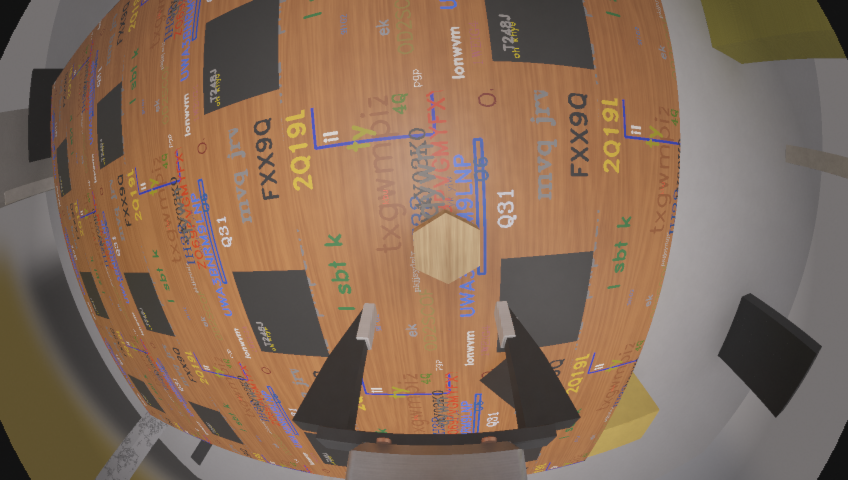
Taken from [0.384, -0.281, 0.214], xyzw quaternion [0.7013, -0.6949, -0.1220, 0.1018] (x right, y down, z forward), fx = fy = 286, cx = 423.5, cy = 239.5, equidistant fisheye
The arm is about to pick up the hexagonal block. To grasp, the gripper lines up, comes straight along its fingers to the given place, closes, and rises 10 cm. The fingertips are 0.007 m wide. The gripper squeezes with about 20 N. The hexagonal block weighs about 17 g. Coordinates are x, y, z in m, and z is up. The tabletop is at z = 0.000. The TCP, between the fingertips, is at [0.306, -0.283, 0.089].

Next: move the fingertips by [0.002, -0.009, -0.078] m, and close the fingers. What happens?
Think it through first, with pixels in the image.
Open fingertips: [406, 252] and [486, 251]
Their height above the table: 0.012 m
Way in: clear.
The fingers overlap it by 0.003 m from their tips.
Width at the pads: 0.049 m
Once gripped, the pads press on it head-on.
Weight: about 17 g
Center of mass: [446, 247]
The pads can hold that.
Answer: It's held firmly, and lifts cleanly.
